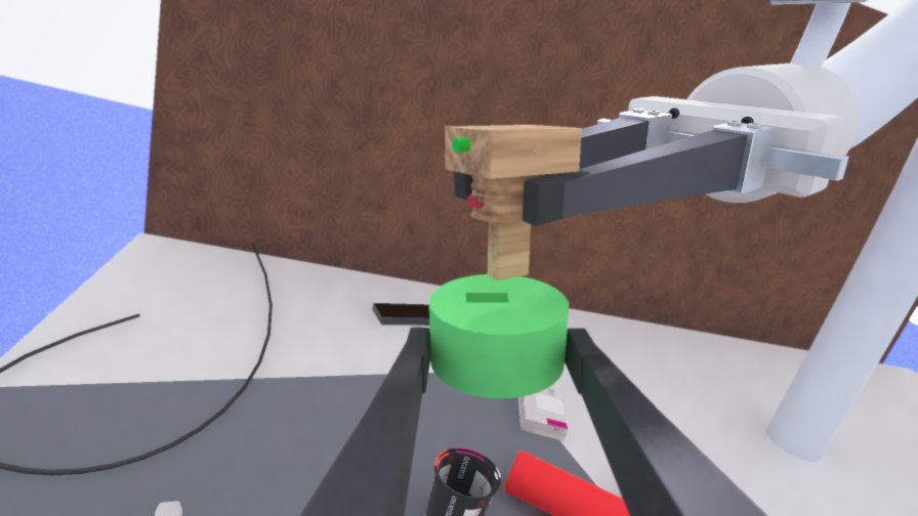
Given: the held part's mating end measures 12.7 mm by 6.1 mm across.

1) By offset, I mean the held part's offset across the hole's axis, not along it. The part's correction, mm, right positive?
-6.7 mm
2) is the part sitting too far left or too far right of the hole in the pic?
too far right
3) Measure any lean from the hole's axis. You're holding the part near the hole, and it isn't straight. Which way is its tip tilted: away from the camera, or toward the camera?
toward
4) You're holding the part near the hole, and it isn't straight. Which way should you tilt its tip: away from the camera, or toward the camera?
away
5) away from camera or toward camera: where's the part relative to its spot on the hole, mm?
away from camera, 2.8 mm
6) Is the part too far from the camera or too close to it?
Too far from the camera, by 2.8 mm.
